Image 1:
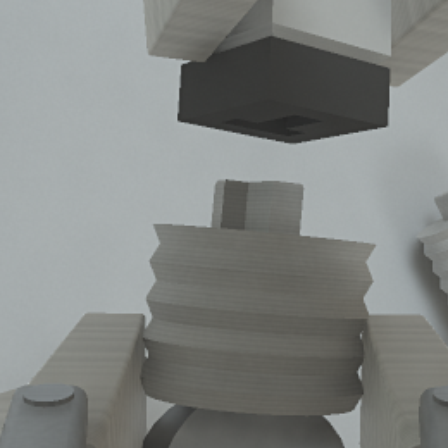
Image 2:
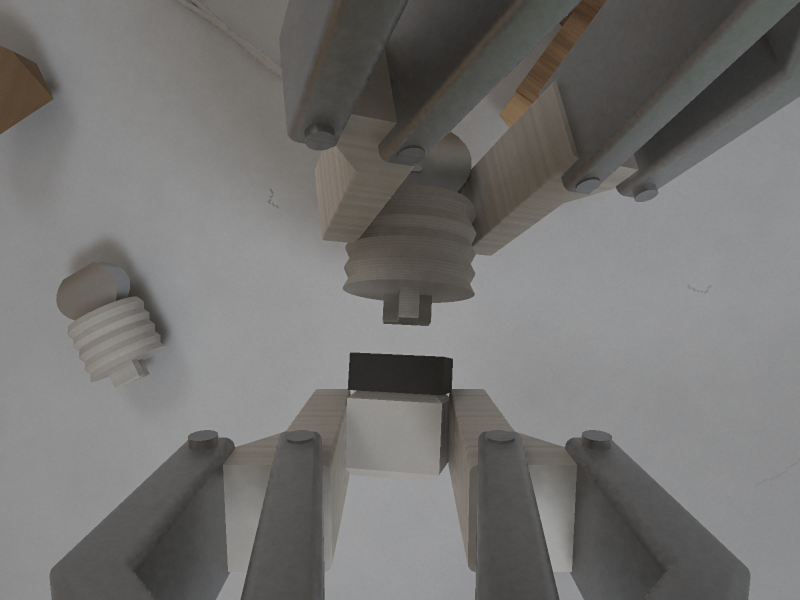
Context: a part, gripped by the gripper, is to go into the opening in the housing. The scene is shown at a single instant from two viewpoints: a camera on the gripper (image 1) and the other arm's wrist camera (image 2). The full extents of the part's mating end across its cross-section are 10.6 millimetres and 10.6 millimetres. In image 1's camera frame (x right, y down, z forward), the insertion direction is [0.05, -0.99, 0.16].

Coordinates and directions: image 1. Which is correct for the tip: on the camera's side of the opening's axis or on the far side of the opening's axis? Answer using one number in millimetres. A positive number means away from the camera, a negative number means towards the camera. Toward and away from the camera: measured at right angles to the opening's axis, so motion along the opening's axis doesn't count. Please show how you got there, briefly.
Image 1: tip at x=270, y=183, opening at x=281, y=124
Image 2: tip at x=407, y=321, opening at x=404, y=355
Let g be the gap along the axis, d the offset away from image 1's camera, and s the offset to the right in image 1
s ≈ -1.0 mm
In image 1 it looks 7.5 mm out along the axis: 0.98 g + 0.2 d = 7.5
In image 2 it looks 0.2 mm across the axis (right is positive): -0.46 d - 0.89 s = 0.2
Solving: g = 7.3 mm, d = 1.5 mm
Final answer: 1.5

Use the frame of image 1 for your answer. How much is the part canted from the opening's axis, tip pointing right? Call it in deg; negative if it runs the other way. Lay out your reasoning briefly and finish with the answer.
Tip at x=270, y=183
30 mm back along its center line: x=248, y=425
If it were straight, that would be at x=257, y=428
The difference has a component of 9.0 px left
At about 8.2 px/mm, that's 9.0 / 8.2 = 1.1 mm
Its back end leans asin(1.1 / 30) = 2° that way, so its tip points right
Final answer: 2

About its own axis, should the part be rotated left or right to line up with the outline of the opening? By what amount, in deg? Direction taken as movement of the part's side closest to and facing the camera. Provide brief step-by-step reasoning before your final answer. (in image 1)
Across its tip, its midline runs from x=233, y=178 to x=306, y=187
Matched to the opening, that would run from x=237, y=178 to x=301, y=188
So it's rolled about 13° left
Final answer: 13° right

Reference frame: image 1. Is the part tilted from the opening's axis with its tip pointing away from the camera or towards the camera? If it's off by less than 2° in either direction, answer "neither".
Towards
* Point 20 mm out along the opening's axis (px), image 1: x=272, y=284
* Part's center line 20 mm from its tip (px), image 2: x=411, y=232
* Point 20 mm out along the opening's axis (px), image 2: x=409, y=262
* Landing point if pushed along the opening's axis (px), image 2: x=405, y=355
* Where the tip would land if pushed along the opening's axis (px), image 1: x=273, y=125

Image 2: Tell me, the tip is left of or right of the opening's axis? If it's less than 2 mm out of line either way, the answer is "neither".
neither
